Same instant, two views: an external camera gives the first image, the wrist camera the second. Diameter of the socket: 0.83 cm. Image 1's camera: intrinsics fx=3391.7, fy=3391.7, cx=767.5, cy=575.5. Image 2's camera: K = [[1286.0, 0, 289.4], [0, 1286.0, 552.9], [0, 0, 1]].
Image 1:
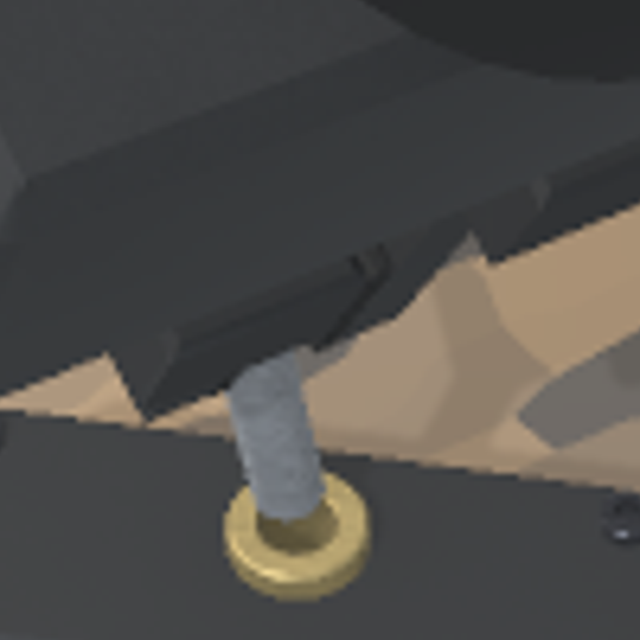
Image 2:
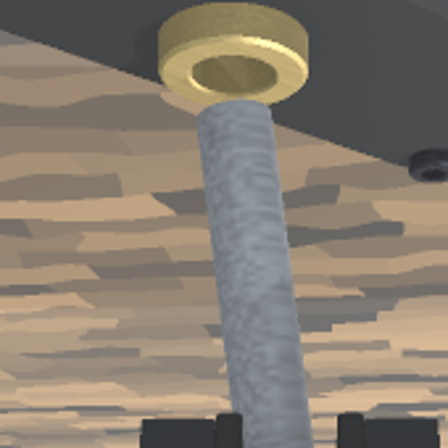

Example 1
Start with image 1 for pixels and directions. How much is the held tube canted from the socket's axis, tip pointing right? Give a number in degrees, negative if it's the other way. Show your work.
Tip at (288, 490)
20 mm back along its center line: (259, 374)
If it were straight, that would be at (282, 363)
The difference has a component of 23.4 px left
At about 10.38 px/mm, that's 23.4 / 10.38 = 2.3 mm
Its tail end leans asin(2.3 / 20) = 7° that way, so its tip points right
Answer: +7

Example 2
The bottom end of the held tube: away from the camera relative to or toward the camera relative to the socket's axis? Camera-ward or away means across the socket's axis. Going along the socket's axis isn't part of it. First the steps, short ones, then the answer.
Image 1: tip at (288, 490), socket at (297, 521)
Image 2: tip at (233, 116), socket at (233, 76)
Let g be the gap along the axis, d the offset away from image 1's camera, and s the offset to the right in image 1
s ≈ -0.7 mm
In image 1 it looks 3.2 mm out along the axis: 0.61 g + 0.79 d = 3.2
In image 2 it looks 3.7 mm out along the axis: 0.9 g + 0.4 d - 0.17 s = 3.7
Solving: g = 3.3 mm, d = 1.5 mm
Answer: away

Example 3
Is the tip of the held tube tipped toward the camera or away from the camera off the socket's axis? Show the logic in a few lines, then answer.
Tip at (288, 490)
20 mm back along its center line: (259, 374)
If it were straight, that would be at (282, 363)
The difference has a component of 8.3 px toward the camera
At about 7.88 px/mm, that's 8.3 / 7.88 = 1.1 mm
Its tail end leans asin(1.1 / 20) = 3° that way, so its tip points away from the camera
Answer: away

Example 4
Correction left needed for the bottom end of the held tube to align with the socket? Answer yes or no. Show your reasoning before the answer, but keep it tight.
Tip at (288, 490), socket at (297, 521)
Gap along the axis ≈ 3.3 mm
Pushed straight in, it lands at (289, 509)
Its miss has a component of 7.3 px left
Scale that way ≈ 9.82 px/mm
Offset = 7.3 / 9.82 = 0.7 mm
Answer: no
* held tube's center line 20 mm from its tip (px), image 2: (258, 313)
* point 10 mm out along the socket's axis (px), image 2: (232, 176)
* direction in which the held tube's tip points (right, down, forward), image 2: [-0.12, -0.99, 0.09]
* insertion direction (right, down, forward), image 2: [0.00, -1.00, 0.10]
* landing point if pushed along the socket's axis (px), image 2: (233, 85)

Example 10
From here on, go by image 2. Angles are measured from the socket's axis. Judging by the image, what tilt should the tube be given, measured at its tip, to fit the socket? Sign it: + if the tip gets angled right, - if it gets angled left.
7°

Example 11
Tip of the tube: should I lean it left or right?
Right.
